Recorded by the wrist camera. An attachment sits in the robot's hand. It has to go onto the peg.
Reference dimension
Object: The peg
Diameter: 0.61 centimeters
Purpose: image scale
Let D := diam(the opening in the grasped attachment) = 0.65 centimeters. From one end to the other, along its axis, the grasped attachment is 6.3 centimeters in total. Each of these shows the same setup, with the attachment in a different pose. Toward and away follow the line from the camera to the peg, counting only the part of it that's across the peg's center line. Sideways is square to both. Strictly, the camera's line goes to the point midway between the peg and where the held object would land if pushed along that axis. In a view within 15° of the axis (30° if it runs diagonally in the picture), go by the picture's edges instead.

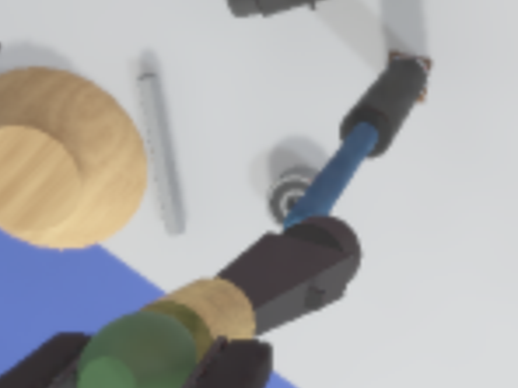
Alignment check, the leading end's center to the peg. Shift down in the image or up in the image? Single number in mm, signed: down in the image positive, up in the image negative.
0.5
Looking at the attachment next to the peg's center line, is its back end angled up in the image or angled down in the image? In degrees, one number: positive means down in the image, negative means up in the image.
-9.9
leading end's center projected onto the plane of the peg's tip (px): x=340, y=225
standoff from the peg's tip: 12.6 mm

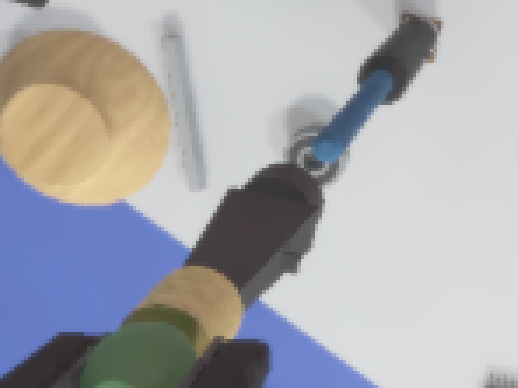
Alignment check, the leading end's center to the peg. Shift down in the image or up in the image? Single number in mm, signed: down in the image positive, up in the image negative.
0.0
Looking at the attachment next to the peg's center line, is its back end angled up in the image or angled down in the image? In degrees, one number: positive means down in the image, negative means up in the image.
0.0
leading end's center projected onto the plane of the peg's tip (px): x=326, y=149
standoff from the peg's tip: 28.9 mm

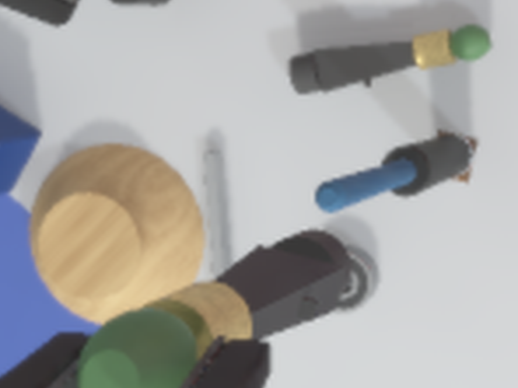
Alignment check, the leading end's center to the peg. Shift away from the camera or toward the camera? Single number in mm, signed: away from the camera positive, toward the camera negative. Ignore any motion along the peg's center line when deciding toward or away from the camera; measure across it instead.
1.1
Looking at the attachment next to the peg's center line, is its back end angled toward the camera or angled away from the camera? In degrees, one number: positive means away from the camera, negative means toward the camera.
0.0
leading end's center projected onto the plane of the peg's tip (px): x=355, y=245
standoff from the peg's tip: 23.9 mm
